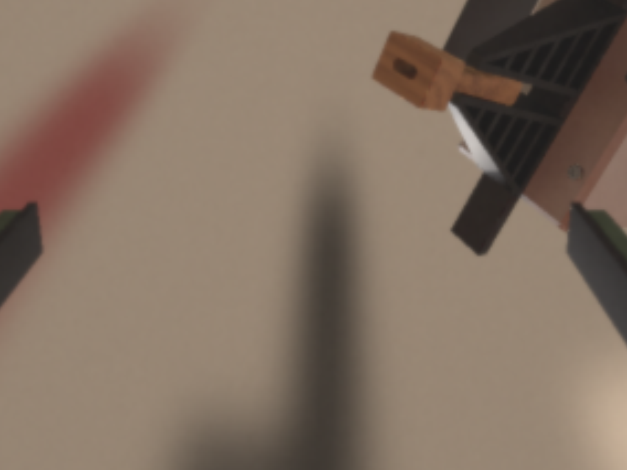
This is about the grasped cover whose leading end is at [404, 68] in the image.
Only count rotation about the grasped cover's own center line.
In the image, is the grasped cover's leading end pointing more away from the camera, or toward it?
Toward
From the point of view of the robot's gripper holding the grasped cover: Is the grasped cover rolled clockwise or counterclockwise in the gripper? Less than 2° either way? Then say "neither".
Clockwise
